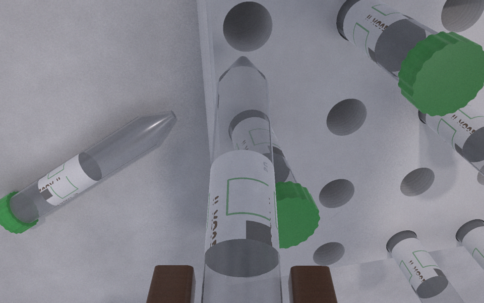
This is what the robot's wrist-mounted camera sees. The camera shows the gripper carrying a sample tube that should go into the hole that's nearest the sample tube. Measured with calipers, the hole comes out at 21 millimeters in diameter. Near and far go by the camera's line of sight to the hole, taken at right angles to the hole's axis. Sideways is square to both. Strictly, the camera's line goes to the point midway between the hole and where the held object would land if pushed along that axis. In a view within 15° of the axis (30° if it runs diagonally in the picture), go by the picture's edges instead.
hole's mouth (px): (247, 27)
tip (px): (242, 61)
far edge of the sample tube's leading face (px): (245, 65)
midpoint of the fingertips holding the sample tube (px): (242, 275)
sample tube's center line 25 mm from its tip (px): (242, 100)
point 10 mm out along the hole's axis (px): (252, 35)
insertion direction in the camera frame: [-0.18, -0.55, 0.82]
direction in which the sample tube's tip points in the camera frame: [0.00, -0.72, 0.69]
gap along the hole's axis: 10.6 mm
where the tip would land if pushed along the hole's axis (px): (238, 52)
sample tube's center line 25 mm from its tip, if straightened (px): (255, 87)

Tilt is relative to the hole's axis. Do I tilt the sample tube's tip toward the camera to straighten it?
No.

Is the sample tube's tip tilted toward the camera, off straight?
Yes.

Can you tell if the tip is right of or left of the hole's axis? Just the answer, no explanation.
left

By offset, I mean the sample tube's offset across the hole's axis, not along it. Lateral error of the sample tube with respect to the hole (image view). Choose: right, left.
Left

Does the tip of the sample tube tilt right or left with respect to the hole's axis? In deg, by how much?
15 degrees right

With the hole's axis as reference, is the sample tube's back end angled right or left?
left

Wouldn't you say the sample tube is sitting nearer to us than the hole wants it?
No

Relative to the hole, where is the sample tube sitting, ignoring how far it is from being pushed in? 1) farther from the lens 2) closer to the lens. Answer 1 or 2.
1
